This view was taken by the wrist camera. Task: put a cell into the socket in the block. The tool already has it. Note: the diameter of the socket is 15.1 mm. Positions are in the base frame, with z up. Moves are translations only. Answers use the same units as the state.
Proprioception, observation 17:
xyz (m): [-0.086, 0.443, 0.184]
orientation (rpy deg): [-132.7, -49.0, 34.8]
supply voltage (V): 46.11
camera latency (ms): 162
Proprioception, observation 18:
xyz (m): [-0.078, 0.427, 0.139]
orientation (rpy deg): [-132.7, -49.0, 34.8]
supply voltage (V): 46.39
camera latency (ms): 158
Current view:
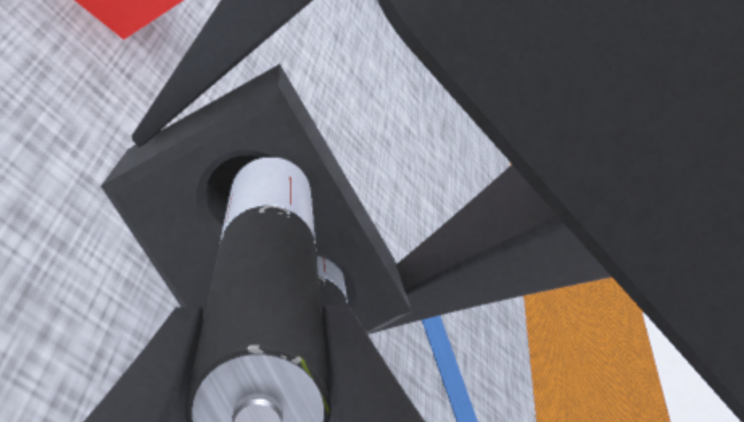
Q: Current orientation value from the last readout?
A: [-132.7, -49.0, 34.8]
